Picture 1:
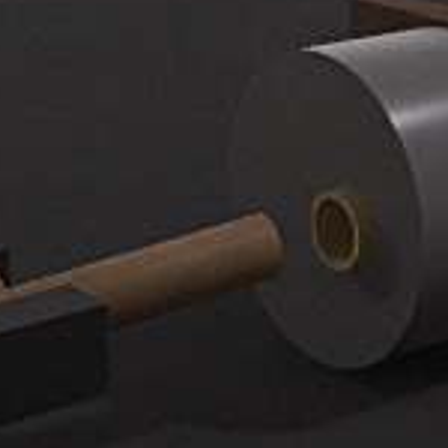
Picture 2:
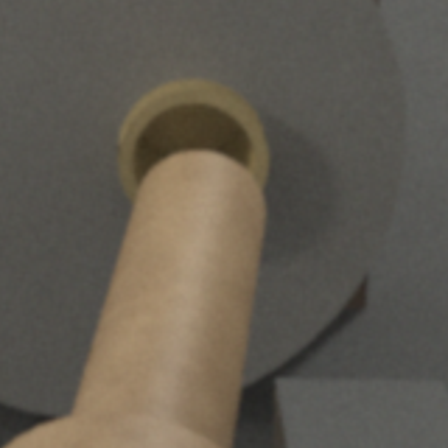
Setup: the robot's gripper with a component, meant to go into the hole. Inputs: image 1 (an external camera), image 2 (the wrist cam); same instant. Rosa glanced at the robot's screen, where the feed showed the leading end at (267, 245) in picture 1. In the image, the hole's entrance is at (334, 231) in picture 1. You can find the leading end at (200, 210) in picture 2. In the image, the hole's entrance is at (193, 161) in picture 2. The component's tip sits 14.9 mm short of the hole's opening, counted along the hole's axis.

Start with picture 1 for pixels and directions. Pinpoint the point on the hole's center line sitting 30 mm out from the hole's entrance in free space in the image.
(193, 268)

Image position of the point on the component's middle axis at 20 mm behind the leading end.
(162, 278)

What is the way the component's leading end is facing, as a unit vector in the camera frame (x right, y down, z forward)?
[0.83, -0.17, 0.53]

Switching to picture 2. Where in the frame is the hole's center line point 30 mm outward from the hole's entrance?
(205, 286)

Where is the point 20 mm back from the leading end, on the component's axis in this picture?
(174, 326)

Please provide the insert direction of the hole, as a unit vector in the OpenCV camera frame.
[0.00, -0.18, 0.98]

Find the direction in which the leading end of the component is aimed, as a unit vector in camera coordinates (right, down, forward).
[0.13, -0.28, 0.95]

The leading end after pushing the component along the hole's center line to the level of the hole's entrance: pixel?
(195, 155)

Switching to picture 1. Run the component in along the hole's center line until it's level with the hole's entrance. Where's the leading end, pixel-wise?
(334, 227)

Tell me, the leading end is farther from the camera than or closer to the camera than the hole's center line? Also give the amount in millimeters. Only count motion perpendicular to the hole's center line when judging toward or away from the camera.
0.4 mm closer

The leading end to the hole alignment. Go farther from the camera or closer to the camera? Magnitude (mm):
0.4 mm farther

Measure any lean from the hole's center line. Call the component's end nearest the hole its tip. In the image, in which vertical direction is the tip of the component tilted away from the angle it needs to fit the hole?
Up

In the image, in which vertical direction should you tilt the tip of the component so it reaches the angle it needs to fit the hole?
Down

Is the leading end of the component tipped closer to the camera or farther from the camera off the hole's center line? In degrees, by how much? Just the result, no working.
9.3° closer
